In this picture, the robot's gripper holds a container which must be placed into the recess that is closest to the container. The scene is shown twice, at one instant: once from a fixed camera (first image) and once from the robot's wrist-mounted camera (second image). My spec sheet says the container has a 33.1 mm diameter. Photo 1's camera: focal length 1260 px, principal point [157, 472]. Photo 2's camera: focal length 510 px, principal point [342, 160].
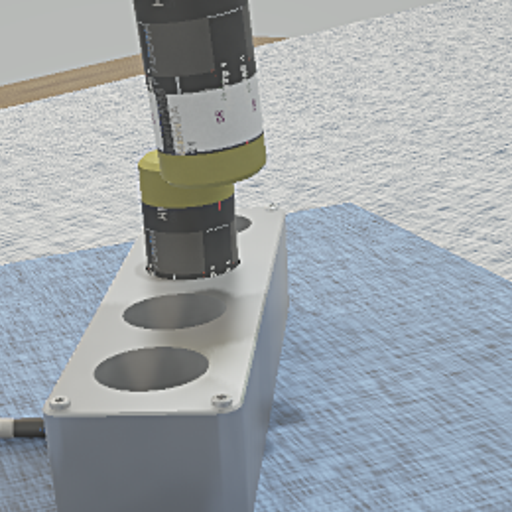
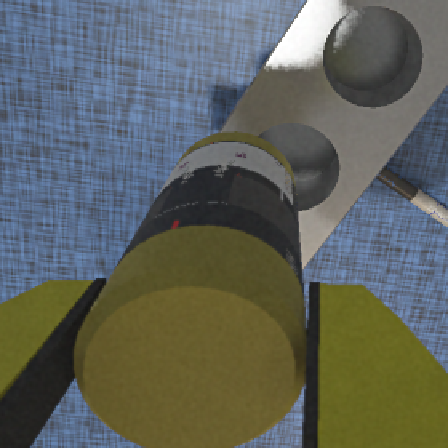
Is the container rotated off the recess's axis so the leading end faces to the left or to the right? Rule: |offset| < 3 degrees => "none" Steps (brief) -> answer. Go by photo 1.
Leading end at [214, 173]
50 mm back along its center line: [191, 5]
If it were straight, that would be at [203, 3]
The difference has a component of 12.2 px to the left
At about 3.44 px/mm, that's 12.2 / 3.44 = 3.5 mm
Its tail end leans asin(3.5 / 50) = 4° that way, so its leading end points to the right
=> Right

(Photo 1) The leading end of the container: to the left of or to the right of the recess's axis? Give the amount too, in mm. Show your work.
Leading end at [214, 173], recess at [174, 311]
Gap along the axis ≈ 44.7 mm
Pushed straight in, it lands at [223, 310]
Its miss has a component of 49.5 px to the right
Scale that way ≈ 3.06 px/mm
Offset = 49.5 / 3.06 = 16.2 mm
=> 16.2 mm right

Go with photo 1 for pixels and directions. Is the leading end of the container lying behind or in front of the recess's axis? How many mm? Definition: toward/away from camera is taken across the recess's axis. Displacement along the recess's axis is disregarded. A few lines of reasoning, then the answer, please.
Photo 1: leading end at [214, 173], recess at [174, 311]
Photo 2: leading end at [235, 187], recess at [292, 168]
Let g be the gap along the axis, d the offset away from photo 1's camera, and s the offset to the right in photo 1
s ≈ 16.2 mm
In photo 1 it looks 40.9 mm out along the axis: 0.94 g + 0.33 d - 0.01 s = 40.9
In photo 2 it looks 7.8 mm out along the axis: 0.34 g + 0.9 d - 0.27 s = 7.8
Solving: g = 44.9 mm, d = -3.4 mm
=> 3.4 mm in front

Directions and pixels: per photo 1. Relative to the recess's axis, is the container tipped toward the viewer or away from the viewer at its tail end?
Toward
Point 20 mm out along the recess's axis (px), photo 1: [169, 252]
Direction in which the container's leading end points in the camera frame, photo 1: [0.16, 0.87, 0.48]
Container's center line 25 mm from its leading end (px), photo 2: [226, 228]
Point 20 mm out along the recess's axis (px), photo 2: [289, 188]
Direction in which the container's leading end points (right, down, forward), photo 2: [-0.11, -0.32, 0.94]
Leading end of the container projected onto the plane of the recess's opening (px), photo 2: [255, 141]

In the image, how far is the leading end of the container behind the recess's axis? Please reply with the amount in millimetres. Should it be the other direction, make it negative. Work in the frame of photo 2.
-5.9

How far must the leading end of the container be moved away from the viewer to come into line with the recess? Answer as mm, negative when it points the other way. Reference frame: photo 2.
5.9
